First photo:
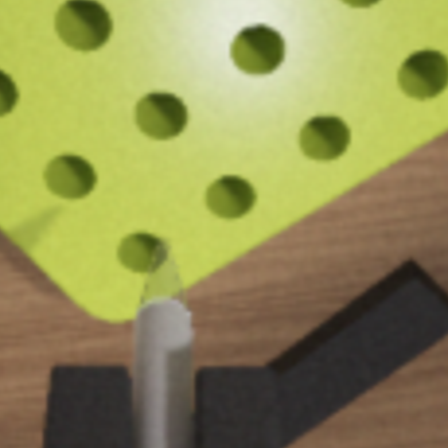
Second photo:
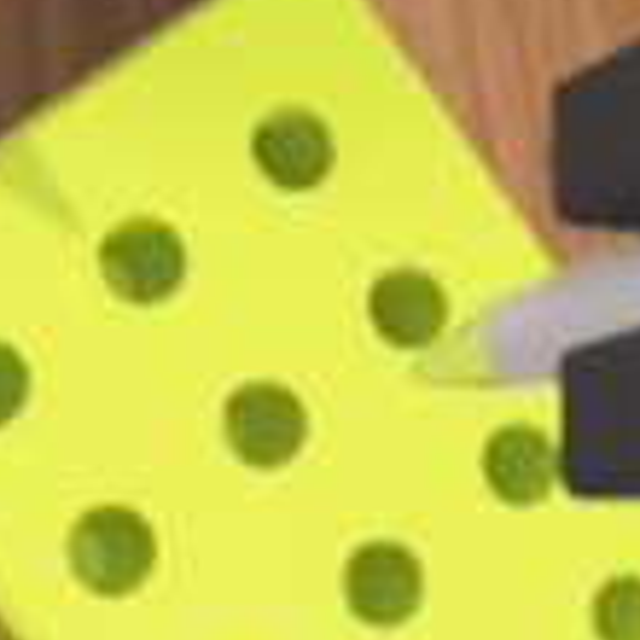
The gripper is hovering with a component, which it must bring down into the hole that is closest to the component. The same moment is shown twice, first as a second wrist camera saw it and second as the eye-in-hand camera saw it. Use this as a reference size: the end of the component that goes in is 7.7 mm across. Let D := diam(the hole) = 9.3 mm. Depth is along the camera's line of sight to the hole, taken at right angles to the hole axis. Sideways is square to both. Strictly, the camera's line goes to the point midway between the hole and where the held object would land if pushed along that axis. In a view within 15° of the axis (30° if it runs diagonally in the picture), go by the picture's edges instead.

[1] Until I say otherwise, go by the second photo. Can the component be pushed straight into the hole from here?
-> Yes. It's lined up and straight, so push it straight in.
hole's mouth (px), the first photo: (161, 115)
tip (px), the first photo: (163, 240)
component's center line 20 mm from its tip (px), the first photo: (163, 323)
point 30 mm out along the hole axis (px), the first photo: (160, 215)
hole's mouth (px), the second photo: (264, 423)
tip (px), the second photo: (414, 376)
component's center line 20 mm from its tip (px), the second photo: (528, 337)
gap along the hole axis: 3.61 cm
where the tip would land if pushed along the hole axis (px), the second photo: (261, 429)
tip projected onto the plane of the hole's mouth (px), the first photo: (164, 117)
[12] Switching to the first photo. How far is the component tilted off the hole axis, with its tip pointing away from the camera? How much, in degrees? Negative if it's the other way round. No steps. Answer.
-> 0
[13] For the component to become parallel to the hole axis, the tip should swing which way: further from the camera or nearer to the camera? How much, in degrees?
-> 0 deg
